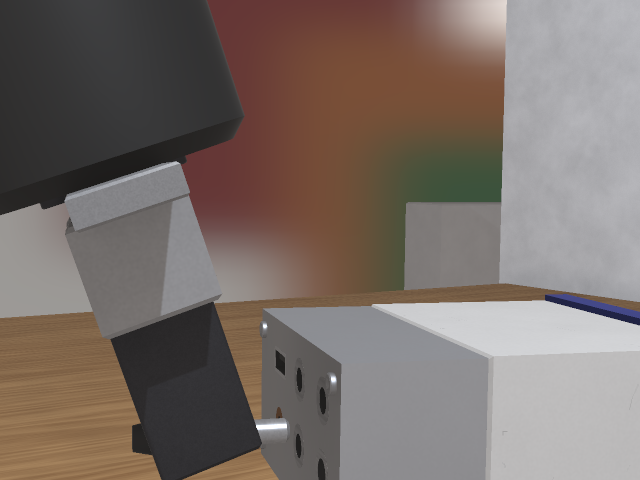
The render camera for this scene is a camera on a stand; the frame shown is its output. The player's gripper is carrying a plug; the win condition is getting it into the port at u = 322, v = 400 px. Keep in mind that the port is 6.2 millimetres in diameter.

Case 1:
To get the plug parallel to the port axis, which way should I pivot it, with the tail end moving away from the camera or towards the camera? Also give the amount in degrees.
0°

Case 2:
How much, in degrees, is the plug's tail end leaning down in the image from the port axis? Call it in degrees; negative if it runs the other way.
0
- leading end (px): [288, 430]
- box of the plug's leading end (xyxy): [286, 421, 290, 438]
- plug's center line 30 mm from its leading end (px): [154, 437]
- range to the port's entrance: 21.6 cm
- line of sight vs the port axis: 75°
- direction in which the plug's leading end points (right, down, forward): [0.97, 0.00, 0.25]
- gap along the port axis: 8.1 mm
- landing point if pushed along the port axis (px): [322, 428]
